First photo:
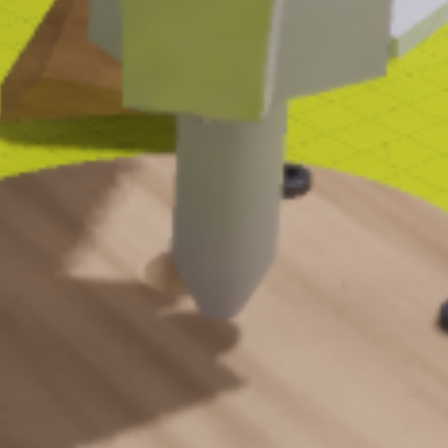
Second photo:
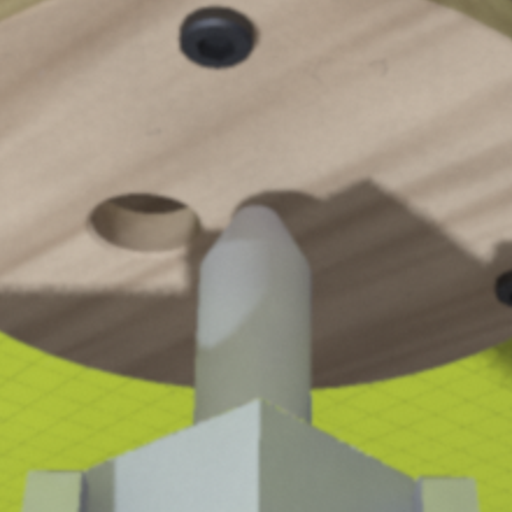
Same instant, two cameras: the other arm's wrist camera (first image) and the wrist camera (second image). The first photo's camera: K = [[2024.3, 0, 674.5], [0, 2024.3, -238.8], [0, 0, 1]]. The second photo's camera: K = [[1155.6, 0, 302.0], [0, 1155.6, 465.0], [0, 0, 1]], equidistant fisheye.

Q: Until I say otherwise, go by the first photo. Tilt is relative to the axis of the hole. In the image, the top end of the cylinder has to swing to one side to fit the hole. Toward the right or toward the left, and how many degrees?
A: Toward the left, 2°

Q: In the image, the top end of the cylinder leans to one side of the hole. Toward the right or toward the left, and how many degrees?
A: Toward the right, 2°

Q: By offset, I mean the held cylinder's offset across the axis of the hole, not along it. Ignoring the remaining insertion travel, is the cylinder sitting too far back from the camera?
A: No.

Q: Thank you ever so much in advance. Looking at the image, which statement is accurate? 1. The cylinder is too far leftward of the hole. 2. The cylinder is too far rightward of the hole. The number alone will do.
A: 2
